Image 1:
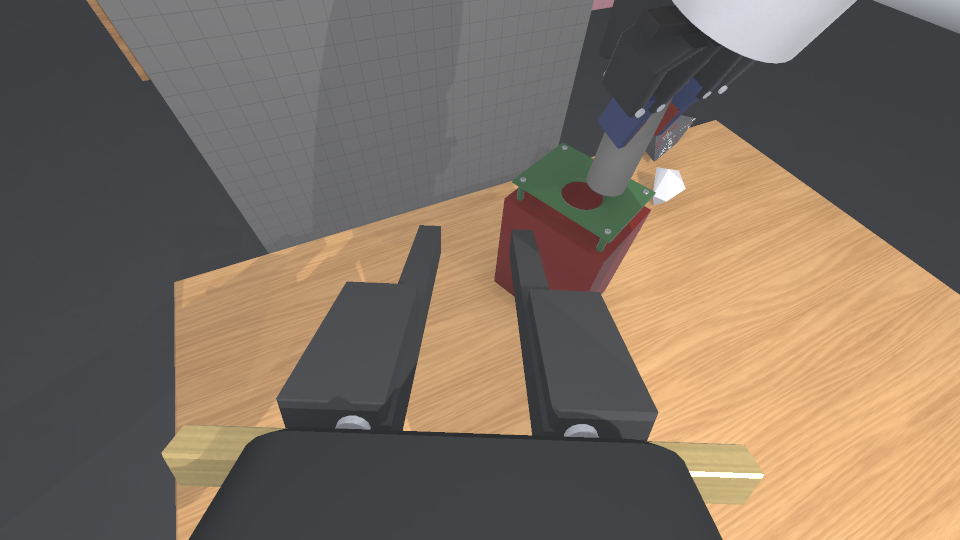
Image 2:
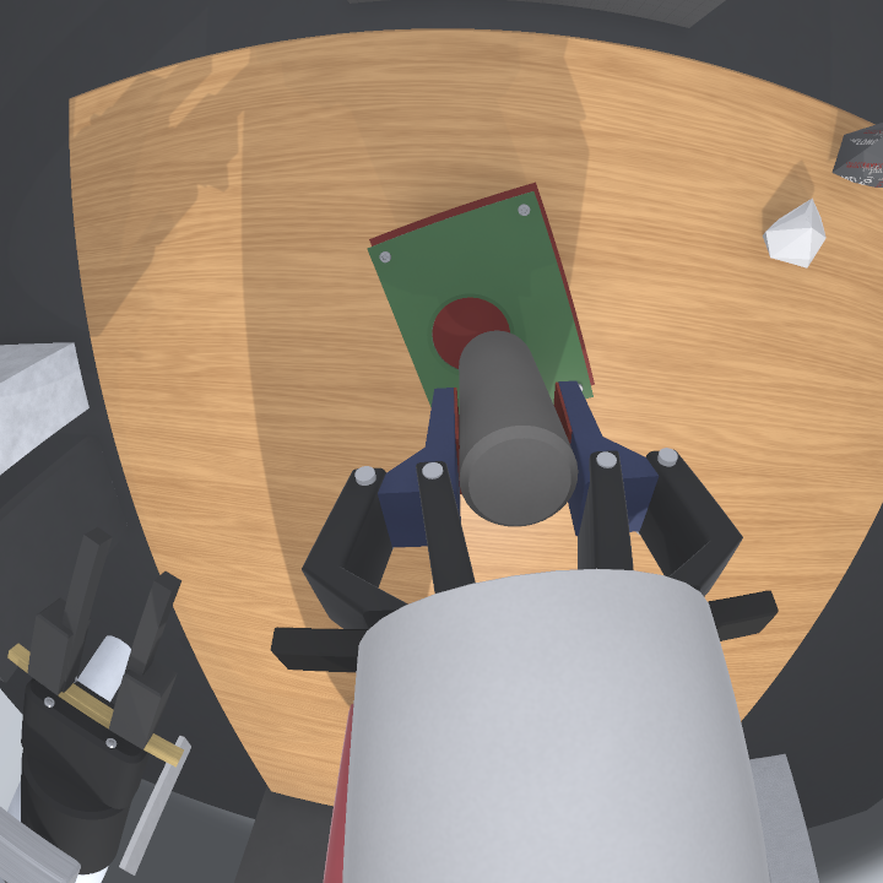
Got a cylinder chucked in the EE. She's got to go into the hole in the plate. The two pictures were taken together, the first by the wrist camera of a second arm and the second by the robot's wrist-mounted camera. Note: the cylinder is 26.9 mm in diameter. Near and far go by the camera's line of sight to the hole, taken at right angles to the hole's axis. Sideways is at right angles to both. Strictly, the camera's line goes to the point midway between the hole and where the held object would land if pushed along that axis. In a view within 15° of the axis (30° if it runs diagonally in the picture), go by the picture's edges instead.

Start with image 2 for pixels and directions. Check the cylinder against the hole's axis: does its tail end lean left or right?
right
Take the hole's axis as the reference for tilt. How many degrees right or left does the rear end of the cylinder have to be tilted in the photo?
5° left.
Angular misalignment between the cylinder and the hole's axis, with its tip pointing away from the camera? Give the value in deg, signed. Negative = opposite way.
+1
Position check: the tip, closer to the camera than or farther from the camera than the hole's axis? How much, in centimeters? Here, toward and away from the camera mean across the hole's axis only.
farther, 0.66 cm
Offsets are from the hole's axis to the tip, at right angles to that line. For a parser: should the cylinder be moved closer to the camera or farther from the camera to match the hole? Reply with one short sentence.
It should be moved closer to the camera.
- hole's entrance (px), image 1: [582, 193]
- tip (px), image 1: [604, 185]
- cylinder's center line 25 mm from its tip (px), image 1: [618, 154]
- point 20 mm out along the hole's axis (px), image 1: [590, 171]
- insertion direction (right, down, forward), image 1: [-0.04, 0.59, 0.81]
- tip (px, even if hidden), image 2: [496, 364]
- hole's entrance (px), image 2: [470, 336]
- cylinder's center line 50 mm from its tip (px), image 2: [508, 425]
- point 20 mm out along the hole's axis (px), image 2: [467, 353]
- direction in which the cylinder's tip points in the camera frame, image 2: [0.03, -0.47, 0.88]
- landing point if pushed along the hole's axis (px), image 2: [496, 356]
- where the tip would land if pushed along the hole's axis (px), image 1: [600, 196]
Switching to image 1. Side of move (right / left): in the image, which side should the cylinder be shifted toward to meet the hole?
Left
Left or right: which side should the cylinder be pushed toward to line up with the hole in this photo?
left
